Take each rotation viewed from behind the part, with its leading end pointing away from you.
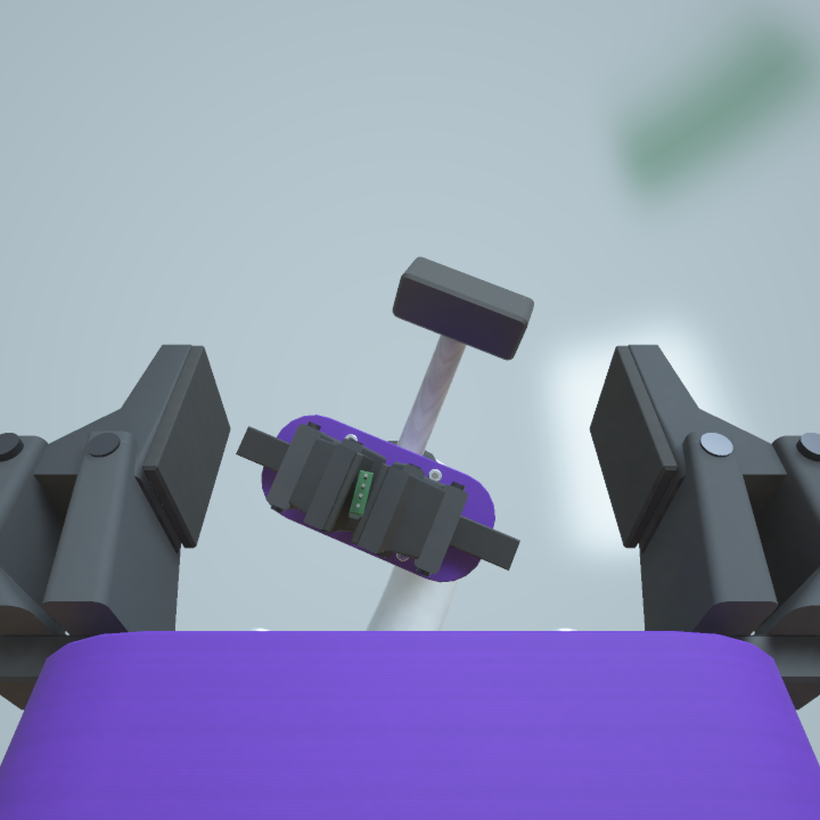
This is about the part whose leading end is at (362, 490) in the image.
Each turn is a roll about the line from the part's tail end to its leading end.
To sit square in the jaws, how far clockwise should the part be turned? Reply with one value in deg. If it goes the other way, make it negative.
-9.5
